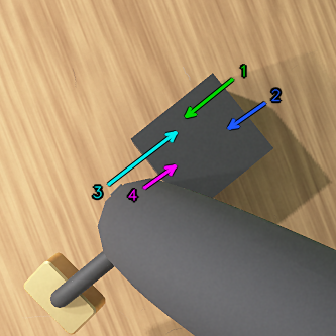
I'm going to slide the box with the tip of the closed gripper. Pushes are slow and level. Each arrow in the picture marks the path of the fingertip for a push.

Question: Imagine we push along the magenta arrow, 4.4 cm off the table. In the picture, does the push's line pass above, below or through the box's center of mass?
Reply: Through it

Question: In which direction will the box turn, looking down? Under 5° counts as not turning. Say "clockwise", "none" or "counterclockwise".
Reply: none
